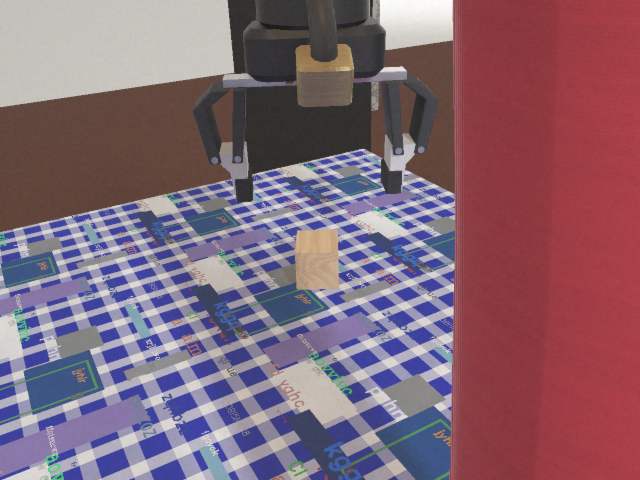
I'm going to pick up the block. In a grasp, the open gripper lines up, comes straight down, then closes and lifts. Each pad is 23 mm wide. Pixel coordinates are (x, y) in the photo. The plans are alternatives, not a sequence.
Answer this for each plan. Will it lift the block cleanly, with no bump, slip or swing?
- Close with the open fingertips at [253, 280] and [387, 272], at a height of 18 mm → No.
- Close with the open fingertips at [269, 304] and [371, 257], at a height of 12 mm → No.
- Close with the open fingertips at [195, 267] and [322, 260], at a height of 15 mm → No.
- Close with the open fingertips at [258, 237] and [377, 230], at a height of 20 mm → No.
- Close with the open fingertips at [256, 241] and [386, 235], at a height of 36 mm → No.
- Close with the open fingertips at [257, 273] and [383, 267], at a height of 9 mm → Yes.
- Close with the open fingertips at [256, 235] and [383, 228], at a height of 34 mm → No.
